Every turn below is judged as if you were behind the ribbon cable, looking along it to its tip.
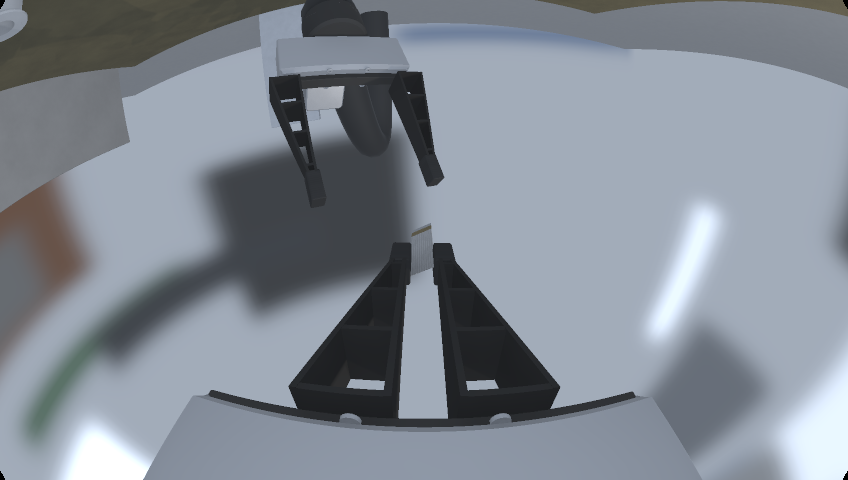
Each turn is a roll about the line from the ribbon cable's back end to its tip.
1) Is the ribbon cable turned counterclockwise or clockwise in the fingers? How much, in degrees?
Counterclockwise, 26°

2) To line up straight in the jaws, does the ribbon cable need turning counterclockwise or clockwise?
Clockwise
